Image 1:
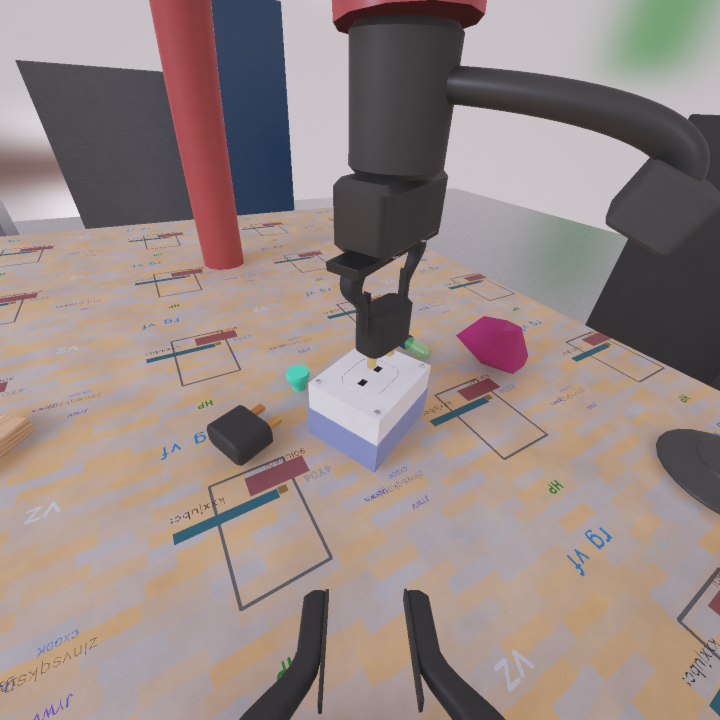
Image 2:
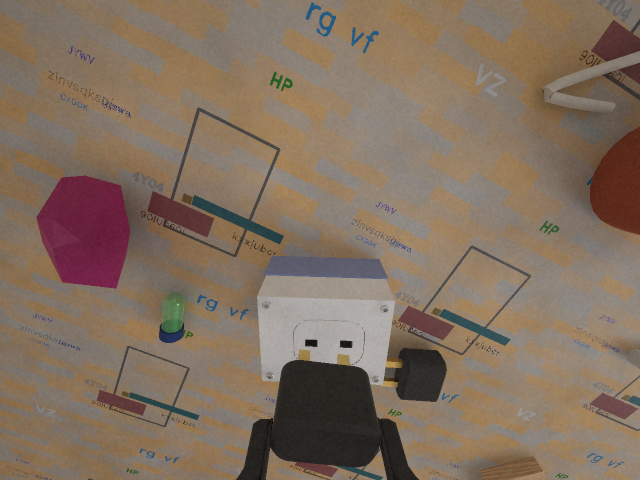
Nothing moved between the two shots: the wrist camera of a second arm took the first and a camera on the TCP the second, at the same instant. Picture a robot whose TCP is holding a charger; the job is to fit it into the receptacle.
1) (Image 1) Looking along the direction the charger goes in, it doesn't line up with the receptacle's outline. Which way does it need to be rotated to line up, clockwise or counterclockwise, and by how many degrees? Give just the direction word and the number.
counterclockwise 7

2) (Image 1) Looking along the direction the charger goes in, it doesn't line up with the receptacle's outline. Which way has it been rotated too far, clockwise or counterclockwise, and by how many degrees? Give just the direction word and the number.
clockwise 7

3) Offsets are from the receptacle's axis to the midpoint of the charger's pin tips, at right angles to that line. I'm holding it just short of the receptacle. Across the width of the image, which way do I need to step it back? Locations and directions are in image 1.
To the left.

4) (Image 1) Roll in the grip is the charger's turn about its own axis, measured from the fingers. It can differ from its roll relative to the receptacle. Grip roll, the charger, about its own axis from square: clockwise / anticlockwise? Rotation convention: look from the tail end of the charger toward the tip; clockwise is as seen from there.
Clockwise

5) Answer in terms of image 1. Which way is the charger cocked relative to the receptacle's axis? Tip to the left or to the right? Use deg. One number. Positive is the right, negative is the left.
1

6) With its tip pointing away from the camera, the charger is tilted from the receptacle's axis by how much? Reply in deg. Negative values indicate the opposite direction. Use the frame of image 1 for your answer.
1

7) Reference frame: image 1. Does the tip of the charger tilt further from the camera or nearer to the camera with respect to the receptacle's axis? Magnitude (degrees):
Further, 1 degree
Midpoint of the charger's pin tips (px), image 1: (380, 361)
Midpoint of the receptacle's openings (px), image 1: (370, 375)
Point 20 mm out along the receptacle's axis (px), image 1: (372, 355)
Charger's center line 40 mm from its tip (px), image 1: (384, 316)
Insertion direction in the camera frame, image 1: [-0.04, 0.80, 0.59]
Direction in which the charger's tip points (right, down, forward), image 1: [-0.03, 0.80, 0.60]
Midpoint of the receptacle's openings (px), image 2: (328, 343)
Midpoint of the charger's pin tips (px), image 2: (323, 354)
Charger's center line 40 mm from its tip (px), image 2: (325, 425)
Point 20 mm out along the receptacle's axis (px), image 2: (329, 369)
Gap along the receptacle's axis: 16 mm
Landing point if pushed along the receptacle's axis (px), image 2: (323, 335)
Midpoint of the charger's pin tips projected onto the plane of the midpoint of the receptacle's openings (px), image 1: (379, 376)

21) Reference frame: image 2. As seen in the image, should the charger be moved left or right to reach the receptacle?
Right

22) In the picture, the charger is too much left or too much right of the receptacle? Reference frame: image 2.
Too much left
